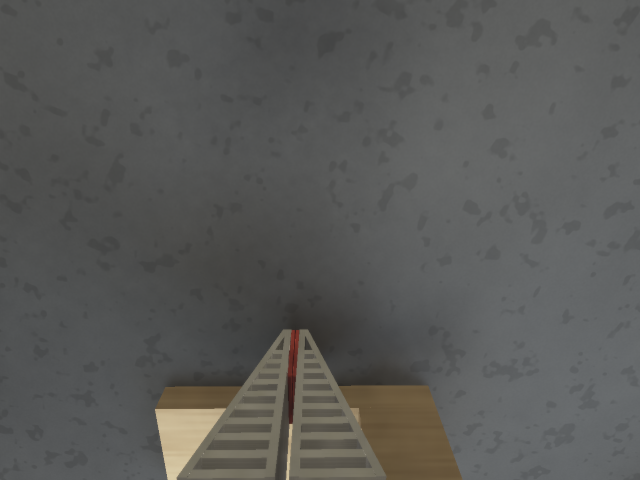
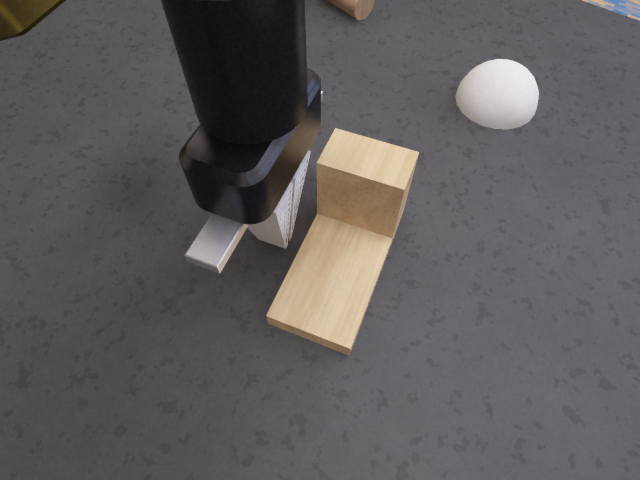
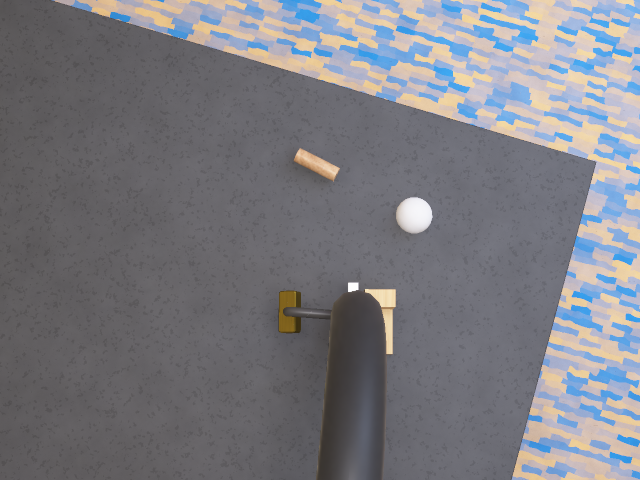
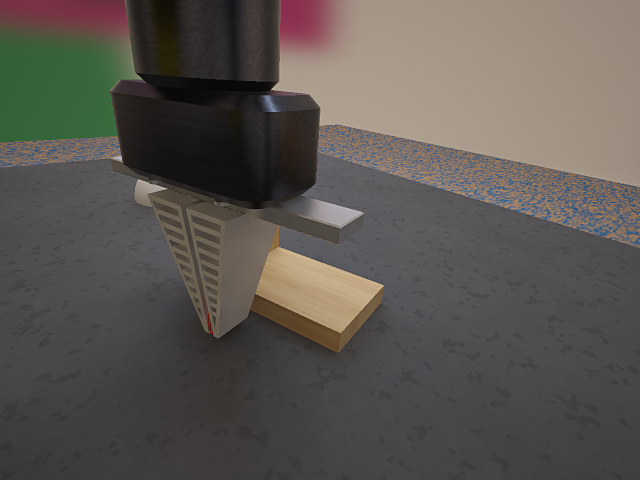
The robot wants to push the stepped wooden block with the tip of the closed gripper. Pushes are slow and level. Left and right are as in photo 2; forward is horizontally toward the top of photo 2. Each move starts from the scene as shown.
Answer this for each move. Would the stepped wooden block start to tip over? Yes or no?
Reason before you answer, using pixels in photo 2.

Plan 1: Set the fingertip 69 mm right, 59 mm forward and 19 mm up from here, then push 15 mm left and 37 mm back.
Center of mass: (353, 220)
Path: (387, 141) to (366, 188)
The push is 23 mm up, and the edge of the base is 67 mm past the center of mass.
Tipping takes table friction over about 2.9, and most tables have less.
Answer: No

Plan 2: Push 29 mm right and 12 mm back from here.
Center of mass: (353, 220)
Path: (274, 238) to (324, 255)
The push is 4 mm up, and the edge of the base is 27 mm past the center of mass.
Tipping takes table friction over about 6.8, and most tables have less.
Answer: No

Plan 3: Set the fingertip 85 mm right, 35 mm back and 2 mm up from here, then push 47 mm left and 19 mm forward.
Center of mass: (353, 220)
Path: (427, 289) to (341, 259)
The push is 7 mm up, and the edge of the base is 27 mm past the center of mass.
Tipping takes table friction over about 3.9, and most tables have less.
Answer: No
